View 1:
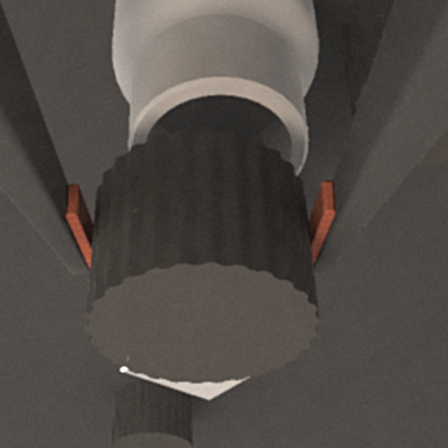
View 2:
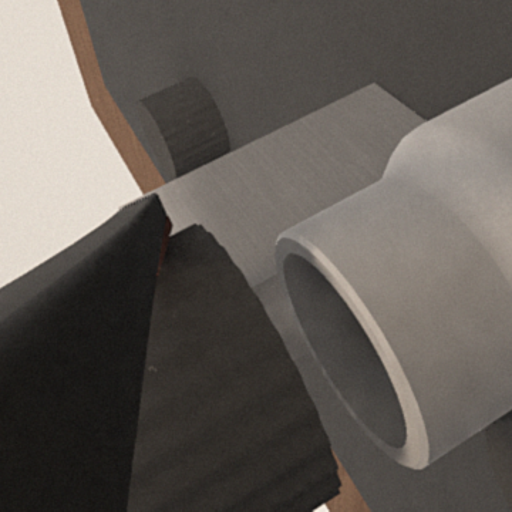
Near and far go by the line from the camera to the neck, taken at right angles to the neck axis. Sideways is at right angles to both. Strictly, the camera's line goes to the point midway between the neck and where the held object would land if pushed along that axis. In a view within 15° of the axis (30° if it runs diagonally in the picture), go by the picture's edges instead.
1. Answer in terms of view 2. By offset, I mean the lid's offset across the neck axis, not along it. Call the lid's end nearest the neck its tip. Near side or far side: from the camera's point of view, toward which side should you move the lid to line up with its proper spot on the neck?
Near side

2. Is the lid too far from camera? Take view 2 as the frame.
Yes

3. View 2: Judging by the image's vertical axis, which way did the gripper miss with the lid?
Up

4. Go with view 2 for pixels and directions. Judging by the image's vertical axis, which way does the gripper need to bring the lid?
Down

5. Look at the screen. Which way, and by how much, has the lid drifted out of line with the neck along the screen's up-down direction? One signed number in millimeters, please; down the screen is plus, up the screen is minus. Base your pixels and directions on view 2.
-5 mm
